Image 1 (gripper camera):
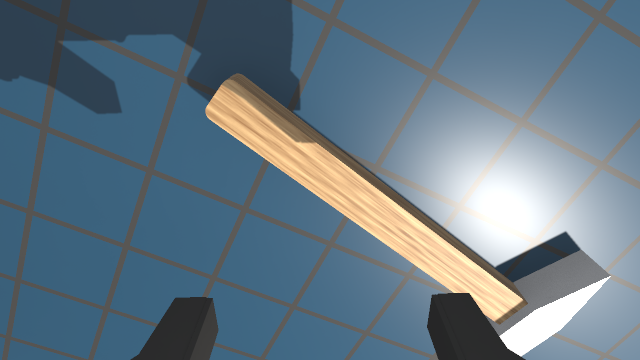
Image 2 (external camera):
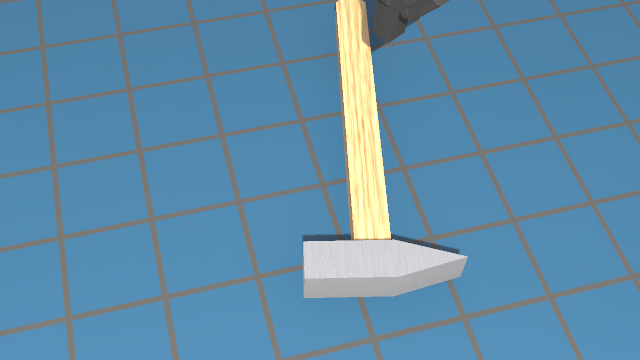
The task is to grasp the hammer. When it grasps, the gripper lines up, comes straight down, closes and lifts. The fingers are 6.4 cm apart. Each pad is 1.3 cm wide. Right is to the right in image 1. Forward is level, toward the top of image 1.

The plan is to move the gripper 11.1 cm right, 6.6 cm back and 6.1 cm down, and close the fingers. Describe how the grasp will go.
It's held firmly, and lifts cleanly.

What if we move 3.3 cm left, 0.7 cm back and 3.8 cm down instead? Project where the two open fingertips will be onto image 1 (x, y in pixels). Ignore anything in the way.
[159, 256] and [317, 253]

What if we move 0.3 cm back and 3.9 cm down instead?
[242, 245] and [400, 242]

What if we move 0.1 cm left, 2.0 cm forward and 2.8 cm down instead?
[226, 210] and [410, 207]

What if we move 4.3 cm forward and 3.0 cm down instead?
[223, 146] and [419, 143]
